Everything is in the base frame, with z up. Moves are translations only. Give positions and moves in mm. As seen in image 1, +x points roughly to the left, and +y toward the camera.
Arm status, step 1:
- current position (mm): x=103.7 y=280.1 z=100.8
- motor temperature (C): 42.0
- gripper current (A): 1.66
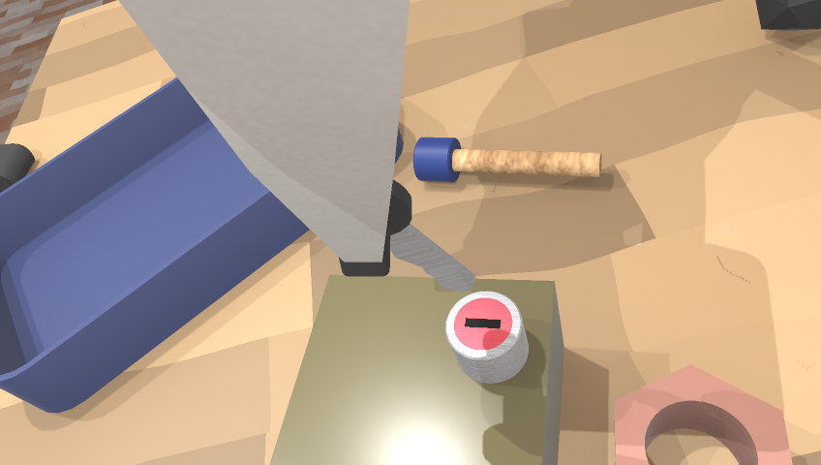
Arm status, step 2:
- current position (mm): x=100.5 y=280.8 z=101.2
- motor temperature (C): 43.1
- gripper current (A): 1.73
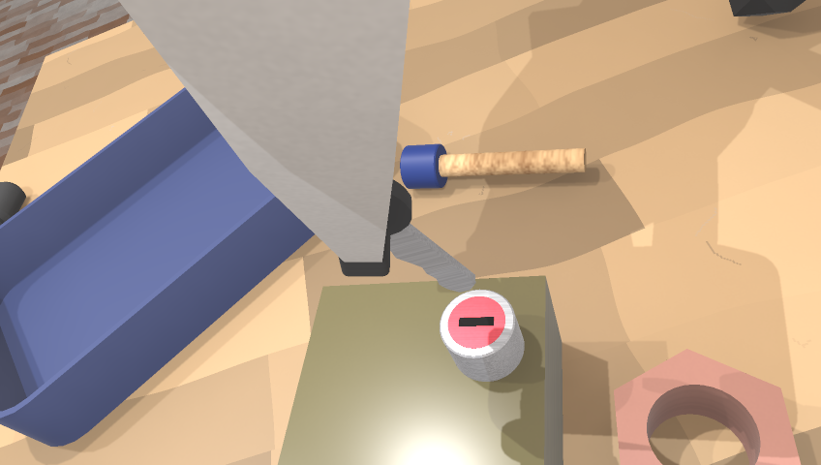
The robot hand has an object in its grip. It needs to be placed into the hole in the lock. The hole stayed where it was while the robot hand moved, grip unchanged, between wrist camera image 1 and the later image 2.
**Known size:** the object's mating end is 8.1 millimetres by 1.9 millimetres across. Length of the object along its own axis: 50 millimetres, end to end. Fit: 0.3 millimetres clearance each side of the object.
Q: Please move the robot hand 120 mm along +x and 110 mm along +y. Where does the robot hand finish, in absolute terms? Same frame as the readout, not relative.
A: x=220.5 y=390.8 z=101.2
